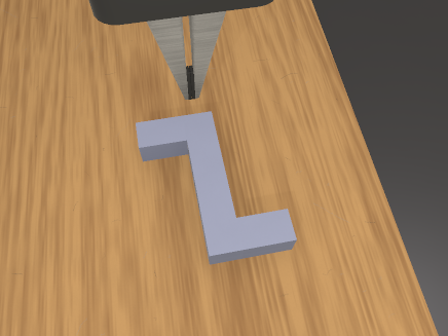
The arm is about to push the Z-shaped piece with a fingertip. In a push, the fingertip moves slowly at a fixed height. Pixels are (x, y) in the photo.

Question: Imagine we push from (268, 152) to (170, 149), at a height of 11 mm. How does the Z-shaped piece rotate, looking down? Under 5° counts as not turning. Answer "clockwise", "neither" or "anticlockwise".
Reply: anticlockwise
